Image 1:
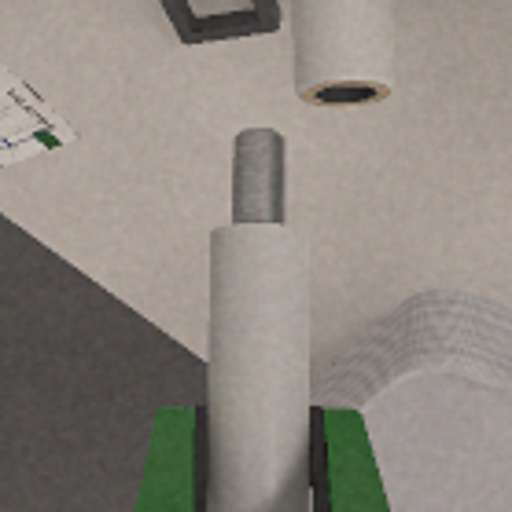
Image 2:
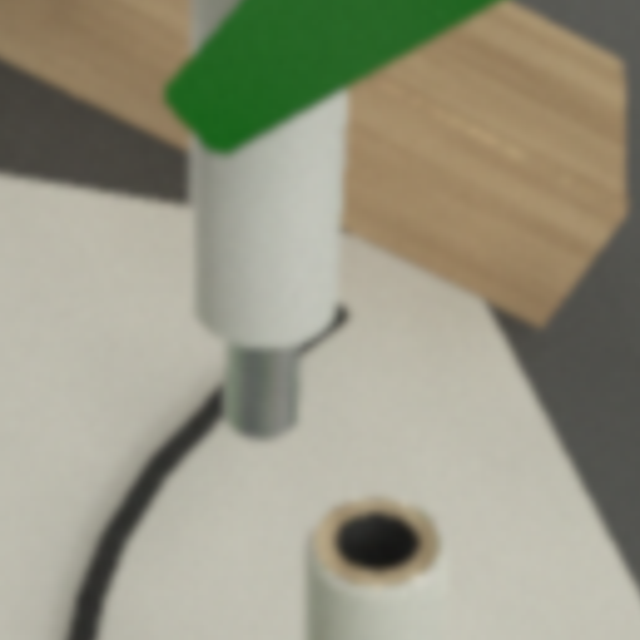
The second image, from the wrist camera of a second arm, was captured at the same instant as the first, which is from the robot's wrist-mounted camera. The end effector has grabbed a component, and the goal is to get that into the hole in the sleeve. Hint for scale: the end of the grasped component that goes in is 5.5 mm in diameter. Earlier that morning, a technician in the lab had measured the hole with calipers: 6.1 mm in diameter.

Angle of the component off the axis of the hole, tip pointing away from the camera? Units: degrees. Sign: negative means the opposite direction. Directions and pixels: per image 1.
1.2
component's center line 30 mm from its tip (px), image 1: (258, 417)
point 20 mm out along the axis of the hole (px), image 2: (385, 317)
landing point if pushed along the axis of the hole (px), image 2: (260, 426)
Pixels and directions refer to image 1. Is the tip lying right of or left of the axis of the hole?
left
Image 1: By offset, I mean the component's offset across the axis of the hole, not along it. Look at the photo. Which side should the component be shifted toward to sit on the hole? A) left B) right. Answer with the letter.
B
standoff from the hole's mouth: 0.2 mm
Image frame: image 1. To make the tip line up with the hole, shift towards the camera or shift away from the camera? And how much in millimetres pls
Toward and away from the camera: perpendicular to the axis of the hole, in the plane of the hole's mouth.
towards, 11.8 mm
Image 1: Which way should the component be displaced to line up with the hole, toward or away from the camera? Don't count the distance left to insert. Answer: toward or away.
toward
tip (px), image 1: (259, 132)
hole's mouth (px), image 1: (345, 93)
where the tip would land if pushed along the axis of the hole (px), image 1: (259, 130)
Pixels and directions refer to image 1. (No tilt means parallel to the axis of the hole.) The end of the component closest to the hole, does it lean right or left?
It leans right.
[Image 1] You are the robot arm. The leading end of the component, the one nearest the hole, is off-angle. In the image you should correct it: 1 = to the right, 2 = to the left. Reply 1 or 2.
2
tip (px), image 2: (260, 424)
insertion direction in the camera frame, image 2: [0.00, 0.74, 0.68]
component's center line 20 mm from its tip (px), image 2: (267, 197)
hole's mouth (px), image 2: (377, 541)
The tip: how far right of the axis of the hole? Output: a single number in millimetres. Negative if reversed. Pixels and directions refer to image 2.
-8.4
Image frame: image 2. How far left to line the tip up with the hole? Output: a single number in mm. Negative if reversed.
-8.4
